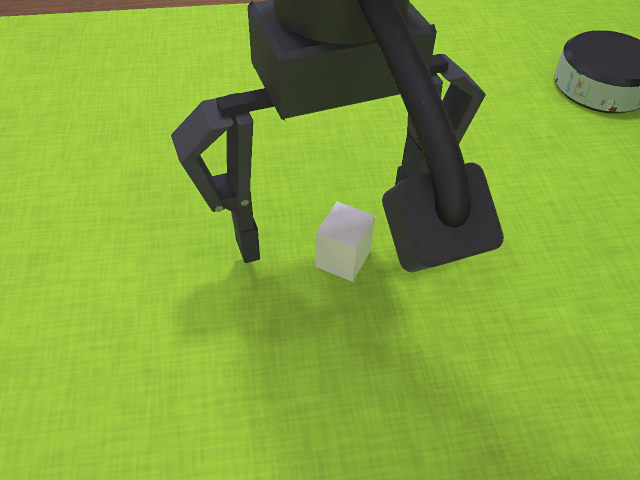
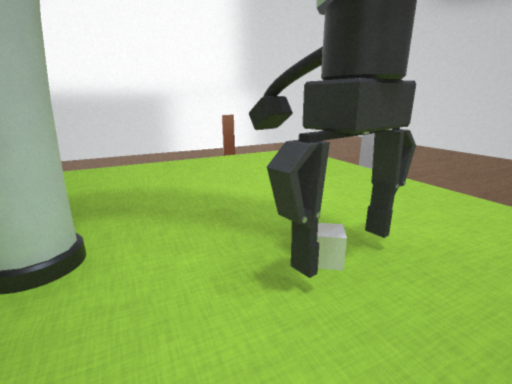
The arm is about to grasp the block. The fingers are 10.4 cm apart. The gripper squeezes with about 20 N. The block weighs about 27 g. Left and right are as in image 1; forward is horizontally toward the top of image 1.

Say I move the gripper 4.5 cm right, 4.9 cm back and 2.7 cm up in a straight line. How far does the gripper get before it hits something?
All the way
